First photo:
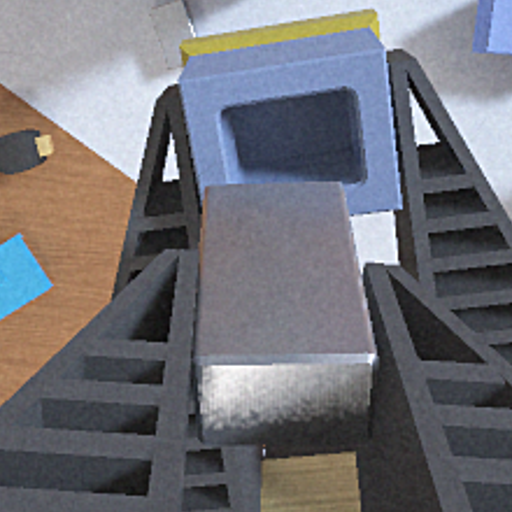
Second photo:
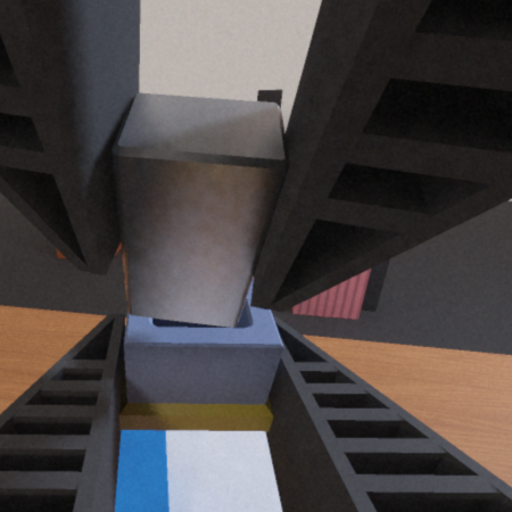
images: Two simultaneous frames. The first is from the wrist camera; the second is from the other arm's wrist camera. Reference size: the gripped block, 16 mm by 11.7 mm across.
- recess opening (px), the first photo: (291,147)
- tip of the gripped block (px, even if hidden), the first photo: (274,221)
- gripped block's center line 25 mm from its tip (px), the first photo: (283,386)
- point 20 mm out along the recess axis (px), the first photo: (296,208)
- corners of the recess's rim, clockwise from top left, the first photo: (217,109), (353,89), (364,183), (234,201)
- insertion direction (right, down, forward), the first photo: [0.08, -0.33, 0.94]
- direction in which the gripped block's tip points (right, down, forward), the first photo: [0.04, -0.53, 0.85]
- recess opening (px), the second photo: (198,300)
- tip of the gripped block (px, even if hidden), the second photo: (185,291)
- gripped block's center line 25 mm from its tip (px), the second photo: (200,144)
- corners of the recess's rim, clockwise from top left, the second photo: (152,278), (239,280), (251,326), (151,324)
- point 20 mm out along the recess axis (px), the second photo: (209,198)
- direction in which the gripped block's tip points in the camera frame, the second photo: [-0.01, 0.64, 0.77]
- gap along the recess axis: 8 mm
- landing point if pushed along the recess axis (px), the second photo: (182,326)
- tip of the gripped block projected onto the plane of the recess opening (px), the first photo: (273,197)
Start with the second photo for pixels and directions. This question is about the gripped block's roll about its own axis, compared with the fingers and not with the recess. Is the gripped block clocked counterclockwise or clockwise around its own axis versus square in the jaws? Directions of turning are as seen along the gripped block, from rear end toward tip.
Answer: counterclockwise
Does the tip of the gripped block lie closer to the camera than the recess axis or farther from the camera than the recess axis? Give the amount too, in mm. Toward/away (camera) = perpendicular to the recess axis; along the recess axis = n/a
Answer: closer, 7 mm
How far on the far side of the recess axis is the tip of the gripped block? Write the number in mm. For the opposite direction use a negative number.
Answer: -7
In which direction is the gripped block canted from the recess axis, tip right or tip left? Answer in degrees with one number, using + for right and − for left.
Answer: -1
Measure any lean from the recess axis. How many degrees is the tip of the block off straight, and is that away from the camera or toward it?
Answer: 13°, away from the camera
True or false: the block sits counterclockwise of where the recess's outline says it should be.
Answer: False.
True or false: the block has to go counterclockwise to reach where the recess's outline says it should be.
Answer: True.
